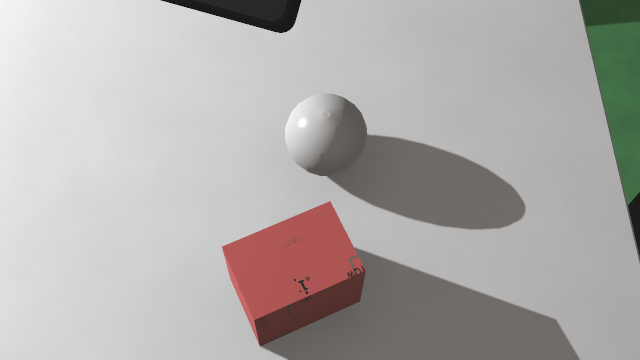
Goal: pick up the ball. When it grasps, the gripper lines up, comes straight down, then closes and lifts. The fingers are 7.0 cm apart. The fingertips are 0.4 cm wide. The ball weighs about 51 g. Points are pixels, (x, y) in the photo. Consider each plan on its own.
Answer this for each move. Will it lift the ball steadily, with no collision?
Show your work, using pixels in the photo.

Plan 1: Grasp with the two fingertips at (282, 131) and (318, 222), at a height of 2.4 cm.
Way in: a finger hits the box at (326, 202).
Answer: No.

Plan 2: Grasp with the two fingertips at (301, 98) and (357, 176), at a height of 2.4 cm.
Way in: clear.
The fingers overlap it by 3.0 cm from their tips.
Width at the pads: 5.4 cm
Once gripped, the pads press on it head-on.
Weight: about 51 g
Center of mass: (326, 134), 0.2 cm horizontally from the middle of where it's gripped
The pads can hold that.
Answer: Yes.

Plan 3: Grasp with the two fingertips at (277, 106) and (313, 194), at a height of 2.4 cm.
Way in: clear.
The fingers overlap it by 2.1 cm from their tips.
They meet a corner or a slope.
That's too steep for friction to hold.
Answer: No.

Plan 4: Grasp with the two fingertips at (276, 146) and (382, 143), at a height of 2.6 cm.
Way in: clear.
The fingers overlap it by 2.8 cm from their tips.
Width at the pads: 5.3 cm
Once gripped, the pads press on it about 10° from head-on.
Weight: about 51 g
Center of mass: (326, 134), 0.7 cm horizontally from the middle of where it's gripped
The pads can hold that.
Answer: Yes.

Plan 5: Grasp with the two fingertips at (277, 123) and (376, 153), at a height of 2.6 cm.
Way in: clear.
The fingers overlap it by 2.9 cm from their tips.
Width at the pads: 5.3 cm
Once gripped, the pads press on it head-on.
Weight: about 51 g
Center of mass: (326, 134), 0.2 cm horizontally from the middle of where it's gripped
The pads can hold that.
Answer: Yes.
